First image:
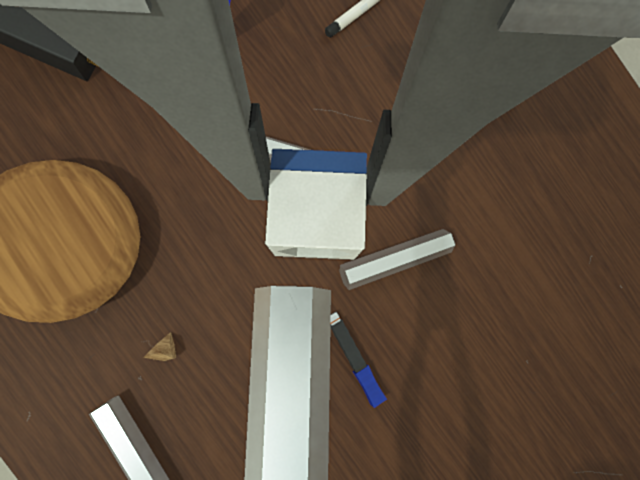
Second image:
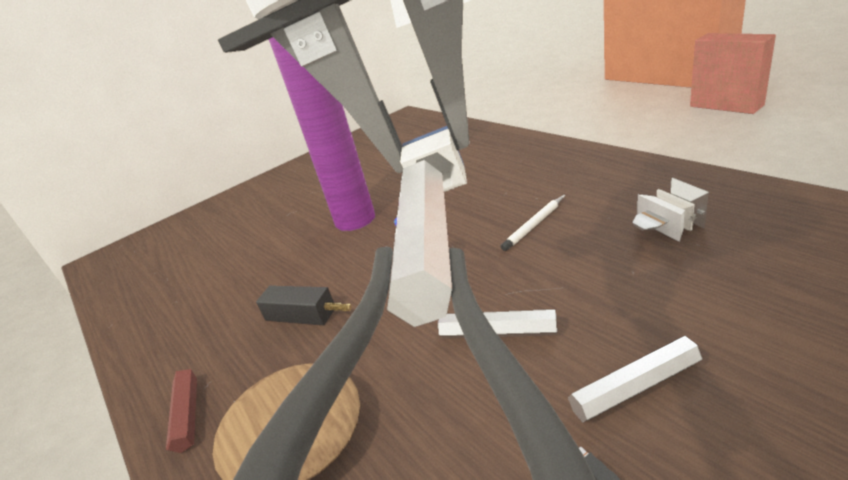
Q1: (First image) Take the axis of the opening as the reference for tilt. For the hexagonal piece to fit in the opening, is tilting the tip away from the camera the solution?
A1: No

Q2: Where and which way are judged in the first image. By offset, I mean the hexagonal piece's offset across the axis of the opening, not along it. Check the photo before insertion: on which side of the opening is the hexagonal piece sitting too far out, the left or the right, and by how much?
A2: The left, 5.0 mm

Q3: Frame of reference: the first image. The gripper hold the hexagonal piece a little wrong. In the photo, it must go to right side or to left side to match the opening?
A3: Right side

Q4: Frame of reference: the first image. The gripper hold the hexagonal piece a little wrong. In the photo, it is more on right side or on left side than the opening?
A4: Left side

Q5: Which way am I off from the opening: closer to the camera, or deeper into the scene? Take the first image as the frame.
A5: Closer to the camera.
